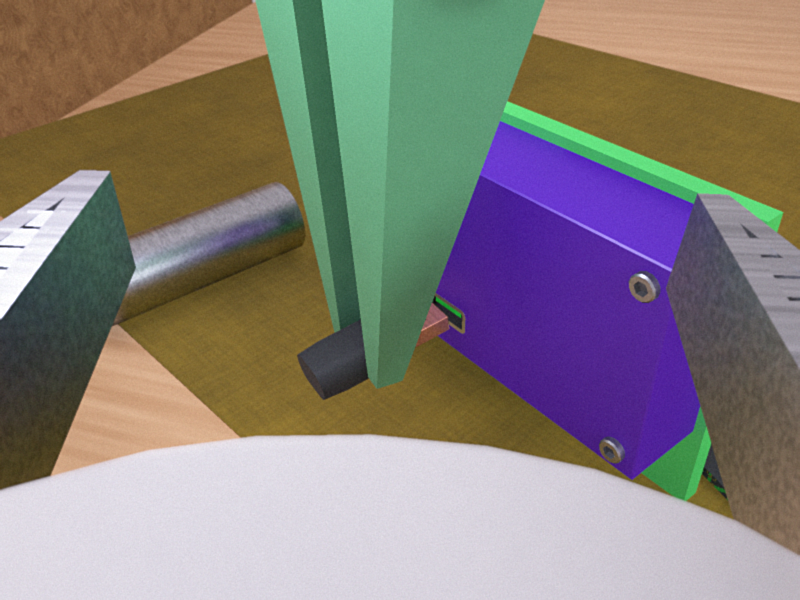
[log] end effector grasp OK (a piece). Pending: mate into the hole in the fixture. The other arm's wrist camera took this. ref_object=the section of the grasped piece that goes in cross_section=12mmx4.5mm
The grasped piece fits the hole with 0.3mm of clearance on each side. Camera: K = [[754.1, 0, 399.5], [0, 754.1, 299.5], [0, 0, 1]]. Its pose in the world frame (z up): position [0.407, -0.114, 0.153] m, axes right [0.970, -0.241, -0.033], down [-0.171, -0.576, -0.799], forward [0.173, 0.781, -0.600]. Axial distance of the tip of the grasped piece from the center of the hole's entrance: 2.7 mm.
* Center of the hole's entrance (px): [445, 311]
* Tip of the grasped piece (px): [435, 311]
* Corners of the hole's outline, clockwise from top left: [430, 292], [462, 314], [462, 330], [430, 307]
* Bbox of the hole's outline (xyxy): [430, 292, 462, 330]
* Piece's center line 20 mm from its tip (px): [368, 346]
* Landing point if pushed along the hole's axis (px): [443, 306]
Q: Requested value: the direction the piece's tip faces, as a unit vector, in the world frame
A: [0.95, 0.30, 0.12]
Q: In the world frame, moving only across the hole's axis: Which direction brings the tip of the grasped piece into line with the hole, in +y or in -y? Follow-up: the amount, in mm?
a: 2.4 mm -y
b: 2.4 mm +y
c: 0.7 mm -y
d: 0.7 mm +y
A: c
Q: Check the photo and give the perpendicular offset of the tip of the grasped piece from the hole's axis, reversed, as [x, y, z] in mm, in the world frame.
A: [0.3, -0.7, -1.0]
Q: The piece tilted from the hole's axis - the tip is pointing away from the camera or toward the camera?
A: Toward
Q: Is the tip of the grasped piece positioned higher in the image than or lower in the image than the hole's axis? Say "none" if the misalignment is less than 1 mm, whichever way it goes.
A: Higher
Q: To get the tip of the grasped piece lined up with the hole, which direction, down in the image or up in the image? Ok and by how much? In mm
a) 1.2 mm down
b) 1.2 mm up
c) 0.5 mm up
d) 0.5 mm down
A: a
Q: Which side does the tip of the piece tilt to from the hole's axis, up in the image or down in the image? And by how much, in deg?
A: 0°
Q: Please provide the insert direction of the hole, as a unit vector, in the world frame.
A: [0.91, 0.41, 0.00]
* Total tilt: 10°
